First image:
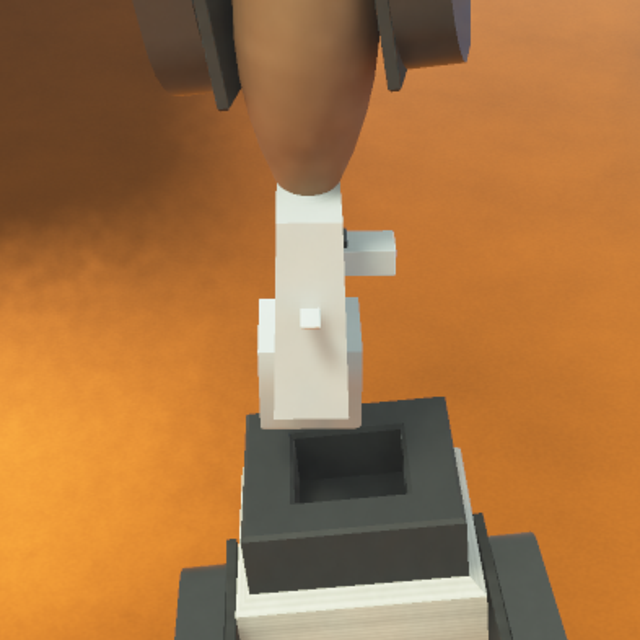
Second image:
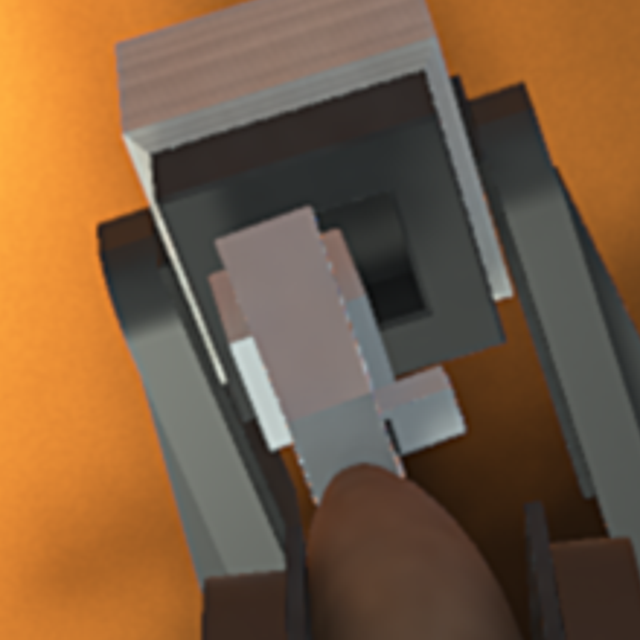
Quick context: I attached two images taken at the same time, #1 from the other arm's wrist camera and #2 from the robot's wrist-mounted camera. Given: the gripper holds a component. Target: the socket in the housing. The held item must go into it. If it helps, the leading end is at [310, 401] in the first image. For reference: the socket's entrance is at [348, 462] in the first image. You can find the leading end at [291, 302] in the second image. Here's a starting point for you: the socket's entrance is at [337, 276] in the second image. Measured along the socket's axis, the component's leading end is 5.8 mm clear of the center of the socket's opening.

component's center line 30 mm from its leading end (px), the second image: [389, 572]
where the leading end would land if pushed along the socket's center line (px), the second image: [284, 258]
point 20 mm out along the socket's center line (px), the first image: [330, 284]
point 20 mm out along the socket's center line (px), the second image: [371, 440]
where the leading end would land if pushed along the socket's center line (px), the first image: [316, 448]
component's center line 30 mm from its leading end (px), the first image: [307, 110]

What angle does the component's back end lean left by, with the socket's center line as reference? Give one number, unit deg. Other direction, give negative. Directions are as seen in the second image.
-5.5

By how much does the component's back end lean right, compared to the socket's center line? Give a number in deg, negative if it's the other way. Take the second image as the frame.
5.5

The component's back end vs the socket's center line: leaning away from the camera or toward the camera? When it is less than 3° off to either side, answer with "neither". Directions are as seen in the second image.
neither

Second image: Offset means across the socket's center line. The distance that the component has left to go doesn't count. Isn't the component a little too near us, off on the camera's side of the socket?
Yes

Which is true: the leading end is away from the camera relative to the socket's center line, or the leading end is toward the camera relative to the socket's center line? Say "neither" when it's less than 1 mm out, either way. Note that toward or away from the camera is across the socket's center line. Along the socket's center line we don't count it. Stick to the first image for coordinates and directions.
away

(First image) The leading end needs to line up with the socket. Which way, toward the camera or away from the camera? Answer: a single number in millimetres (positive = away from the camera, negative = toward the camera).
-3.0
